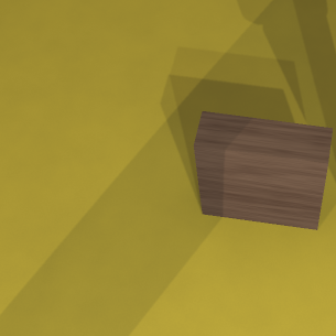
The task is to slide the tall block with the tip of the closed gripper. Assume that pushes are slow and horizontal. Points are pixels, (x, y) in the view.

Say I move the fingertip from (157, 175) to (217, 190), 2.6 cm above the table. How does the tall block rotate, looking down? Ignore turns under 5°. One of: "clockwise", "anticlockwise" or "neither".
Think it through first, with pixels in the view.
In the view, it goes mostly right.
The center of mass is at (263, 174). Projected to the push's height, it's at (263, 181).
The push's line passes below the center of mass.
Pushing right, below the center of mass, turns it counterclockwise.
Answer: anticlockwise
